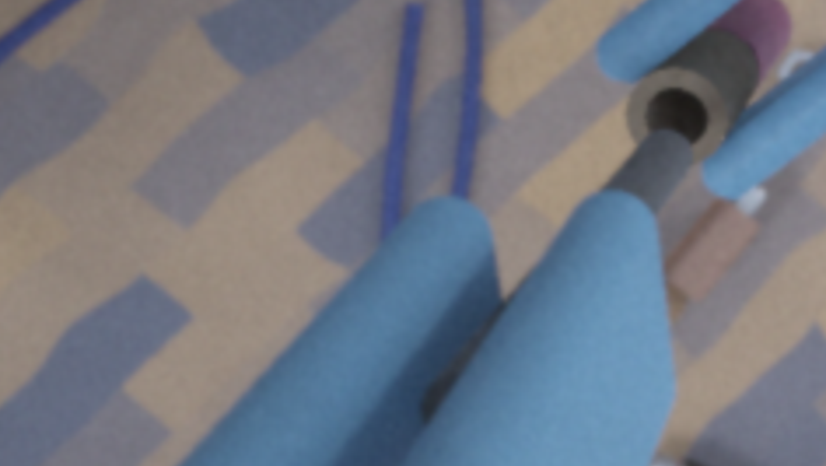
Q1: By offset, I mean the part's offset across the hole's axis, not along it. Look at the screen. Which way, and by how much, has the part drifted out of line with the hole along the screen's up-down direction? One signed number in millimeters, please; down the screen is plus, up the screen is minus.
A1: +1.2 mm
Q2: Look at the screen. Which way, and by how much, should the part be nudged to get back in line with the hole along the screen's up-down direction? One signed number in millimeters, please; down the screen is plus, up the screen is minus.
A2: -1.2 mm
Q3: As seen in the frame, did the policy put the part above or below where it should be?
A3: Below
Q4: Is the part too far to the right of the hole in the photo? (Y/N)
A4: Y
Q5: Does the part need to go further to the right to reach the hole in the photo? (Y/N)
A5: N
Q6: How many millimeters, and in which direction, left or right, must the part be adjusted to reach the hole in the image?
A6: 1.1 mm, left
